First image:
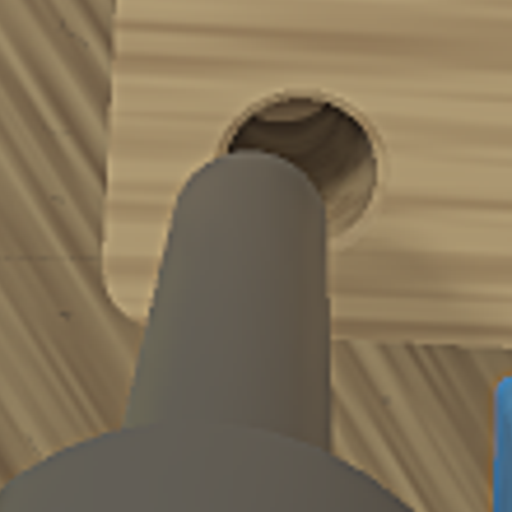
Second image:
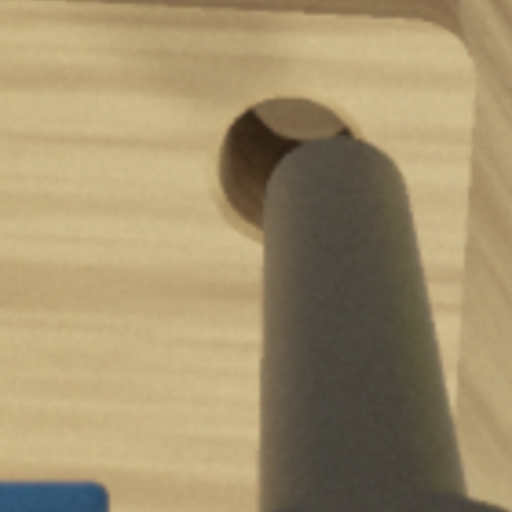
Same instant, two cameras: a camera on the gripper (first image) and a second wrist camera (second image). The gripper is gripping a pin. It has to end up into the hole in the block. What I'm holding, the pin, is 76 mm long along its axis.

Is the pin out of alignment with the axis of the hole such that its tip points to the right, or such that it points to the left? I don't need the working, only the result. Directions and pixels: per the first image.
Right
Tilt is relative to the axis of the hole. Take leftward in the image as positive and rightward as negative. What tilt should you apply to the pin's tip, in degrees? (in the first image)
3°
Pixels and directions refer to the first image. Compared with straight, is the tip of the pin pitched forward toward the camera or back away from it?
The tip is pitched back away from the camera.
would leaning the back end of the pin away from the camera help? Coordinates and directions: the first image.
yes
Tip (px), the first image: (249, 227)
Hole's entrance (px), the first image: (301, 176)
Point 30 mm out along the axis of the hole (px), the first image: (330, 350)
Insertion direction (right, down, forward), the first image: [0.00, -0.16, 0.99]
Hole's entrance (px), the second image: (288, 169)
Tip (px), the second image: (336, 205)
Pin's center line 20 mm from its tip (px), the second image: (346, 319)
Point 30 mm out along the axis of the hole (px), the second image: (261, 299)
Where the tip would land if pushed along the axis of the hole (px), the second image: (340, 168)
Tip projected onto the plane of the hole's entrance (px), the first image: (245, 177)
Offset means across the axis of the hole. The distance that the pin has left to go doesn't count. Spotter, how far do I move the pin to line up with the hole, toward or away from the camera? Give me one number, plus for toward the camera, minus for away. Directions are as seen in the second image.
-0.7 mm
